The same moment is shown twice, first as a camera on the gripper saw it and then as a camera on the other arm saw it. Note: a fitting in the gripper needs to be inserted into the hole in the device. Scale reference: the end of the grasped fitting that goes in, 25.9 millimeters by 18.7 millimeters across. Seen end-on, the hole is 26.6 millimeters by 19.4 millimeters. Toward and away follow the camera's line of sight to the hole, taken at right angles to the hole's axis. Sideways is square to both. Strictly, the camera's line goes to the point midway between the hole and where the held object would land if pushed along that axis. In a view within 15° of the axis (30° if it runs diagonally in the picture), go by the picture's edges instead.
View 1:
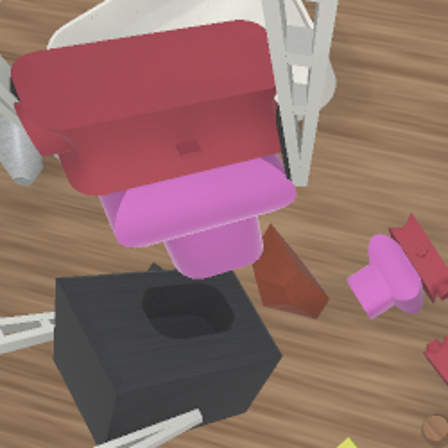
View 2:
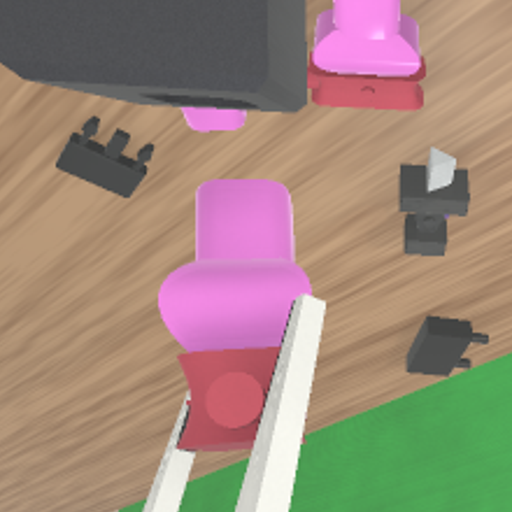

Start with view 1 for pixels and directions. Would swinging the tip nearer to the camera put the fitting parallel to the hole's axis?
yes

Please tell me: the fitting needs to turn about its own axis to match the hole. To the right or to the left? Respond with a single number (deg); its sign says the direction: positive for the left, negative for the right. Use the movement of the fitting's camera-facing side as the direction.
-6

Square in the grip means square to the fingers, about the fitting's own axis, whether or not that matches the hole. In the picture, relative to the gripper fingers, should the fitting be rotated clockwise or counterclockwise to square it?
It should be rotated clockwise.

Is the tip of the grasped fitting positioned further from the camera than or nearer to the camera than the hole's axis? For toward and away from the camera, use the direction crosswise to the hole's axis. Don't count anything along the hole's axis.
further

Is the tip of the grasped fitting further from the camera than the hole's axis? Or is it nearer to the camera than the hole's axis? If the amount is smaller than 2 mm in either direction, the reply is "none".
further

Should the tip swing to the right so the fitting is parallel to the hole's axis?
no
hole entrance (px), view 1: (190, 310)
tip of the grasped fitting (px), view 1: (216, 247)
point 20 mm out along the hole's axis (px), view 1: (205, 267)
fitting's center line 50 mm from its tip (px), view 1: (161, 80)
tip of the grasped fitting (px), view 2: (247, 202)
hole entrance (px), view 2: (203, 101)
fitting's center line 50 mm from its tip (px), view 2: (252, 435)
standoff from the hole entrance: 20 mm
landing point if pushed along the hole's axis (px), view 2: (244, 106)
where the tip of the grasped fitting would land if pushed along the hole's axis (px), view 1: (200, 291)

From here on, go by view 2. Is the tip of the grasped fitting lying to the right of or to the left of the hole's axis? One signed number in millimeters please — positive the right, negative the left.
8
